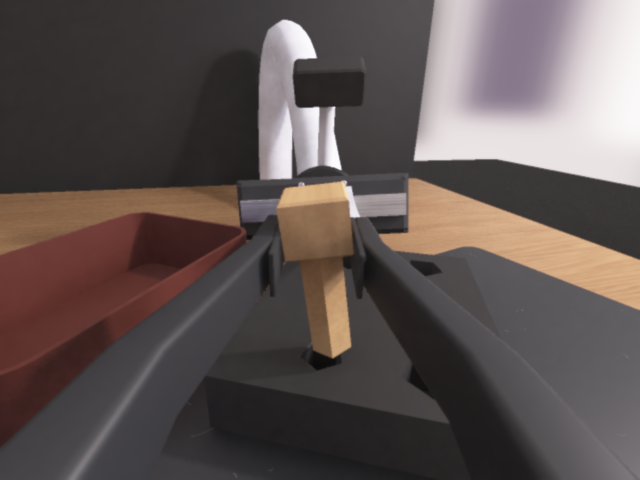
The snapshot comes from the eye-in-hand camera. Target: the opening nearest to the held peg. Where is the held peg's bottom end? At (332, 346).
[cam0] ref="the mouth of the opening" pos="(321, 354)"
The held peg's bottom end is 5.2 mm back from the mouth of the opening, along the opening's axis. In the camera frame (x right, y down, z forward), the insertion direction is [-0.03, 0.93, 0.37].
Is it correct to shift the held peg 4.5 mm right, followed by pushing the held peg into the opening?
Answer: No. That move goes the wrong way. Swing the held peg's tail end 8 degrees right, pivoting on its tip. Twist it 12 degrees clockwise, as seen from its tail end. Shift the held peg 4.5 mm left. Then guide it straight in.
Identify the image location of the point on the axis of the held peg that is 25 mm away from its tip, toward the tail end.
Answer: (326, 297)
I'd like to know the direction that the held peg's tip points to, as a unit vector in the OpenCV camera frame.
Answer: [0.11, 0.92, 0.38]
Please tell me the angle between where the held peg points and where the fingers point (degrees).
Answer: 90 degrees
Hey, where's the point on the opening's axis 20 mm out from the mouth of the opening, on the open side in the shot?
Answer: (323, 316)
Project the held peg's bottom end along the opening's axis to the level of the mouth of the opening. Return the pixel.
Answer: (331, 356)
